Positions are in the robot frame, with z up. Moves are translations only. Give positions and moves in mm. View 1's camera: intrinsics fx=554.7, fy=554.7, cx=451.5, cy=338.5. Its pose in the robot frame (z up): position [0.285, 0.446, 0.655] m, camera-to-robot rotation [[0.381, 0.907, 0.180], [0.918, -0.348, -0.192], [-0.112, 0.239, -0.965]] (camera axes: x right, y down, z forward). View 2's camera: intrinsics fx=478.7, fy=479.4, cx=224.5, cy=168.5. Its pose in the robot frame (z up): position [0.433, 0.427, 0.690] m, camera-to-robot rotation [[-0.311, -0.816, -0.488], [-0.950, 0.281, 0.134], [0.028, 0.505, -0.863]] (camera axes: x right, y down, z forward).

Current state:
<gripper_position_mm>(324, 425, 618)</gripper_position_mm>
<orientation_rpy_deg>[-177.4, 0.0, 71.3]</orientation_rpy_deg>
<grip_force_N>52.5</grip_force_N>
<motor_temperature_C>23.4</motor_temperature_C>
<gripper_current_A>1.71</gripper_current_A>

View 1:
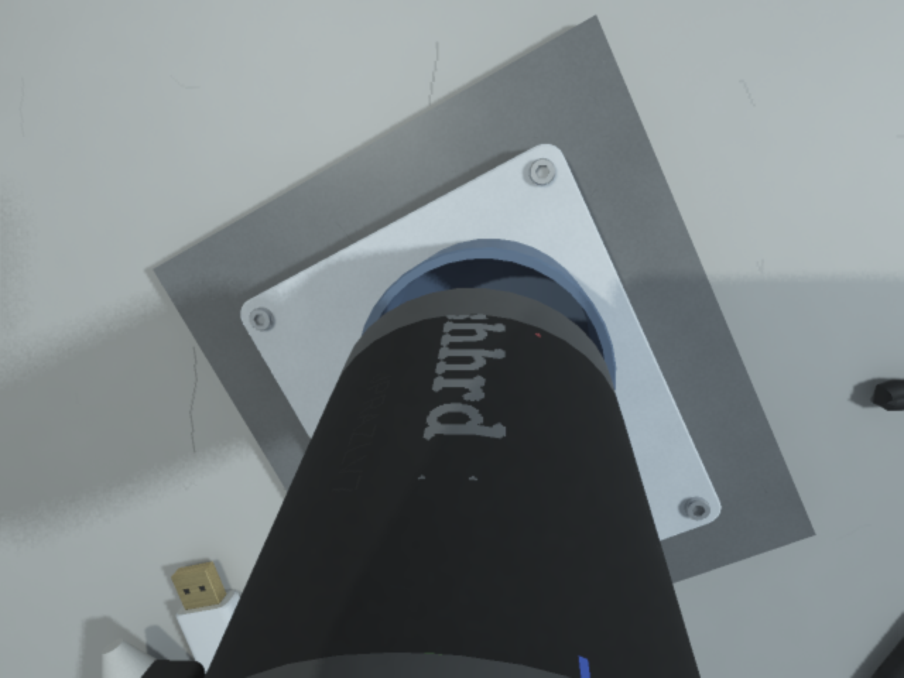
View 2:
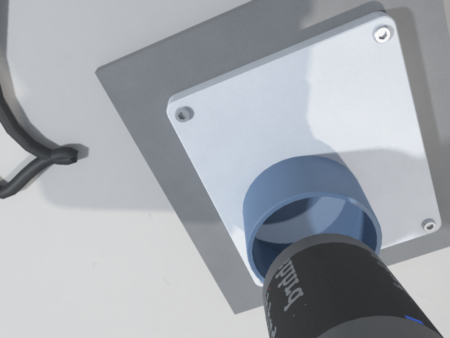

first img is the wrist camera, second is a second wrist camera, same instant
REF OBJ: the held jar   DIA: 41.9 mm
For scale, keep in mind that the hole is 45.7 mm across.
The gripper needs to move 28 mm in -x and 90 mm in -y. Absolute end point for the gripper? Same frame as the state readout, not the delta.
(296, 335, 618)
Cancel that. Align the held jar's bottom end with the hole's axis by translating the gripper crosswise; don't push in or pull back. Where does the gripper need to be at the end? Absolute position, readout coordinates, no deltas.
(326, 424, 618)
